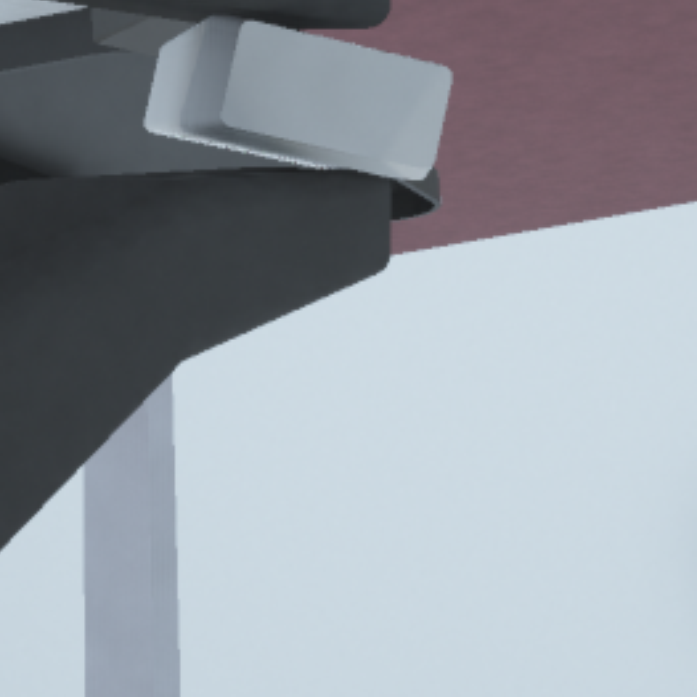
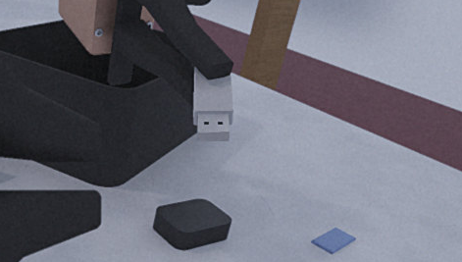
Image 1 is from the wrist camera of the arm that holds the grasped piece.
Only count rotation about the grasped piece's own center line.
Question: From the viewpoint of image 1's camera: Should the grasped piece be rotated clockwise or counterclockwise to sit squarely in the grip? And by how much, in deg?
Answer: counterclockwise, 12 degrees
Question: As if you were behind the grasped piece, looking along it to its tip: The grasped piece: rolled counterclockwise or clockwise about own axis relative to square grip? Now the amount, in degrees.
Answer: clockwise, 12 degrees
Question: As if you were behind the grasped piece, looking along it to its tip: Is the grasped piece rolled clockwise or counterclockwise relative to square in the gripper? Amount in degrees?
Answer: clockwise, 12 degrees
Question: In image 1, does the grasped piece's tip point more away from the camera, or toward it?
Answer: away
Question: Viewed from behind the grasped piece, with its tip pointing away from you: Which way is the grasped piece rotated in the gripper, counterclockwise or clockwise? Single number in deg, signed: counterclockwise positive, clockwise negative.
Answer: -12
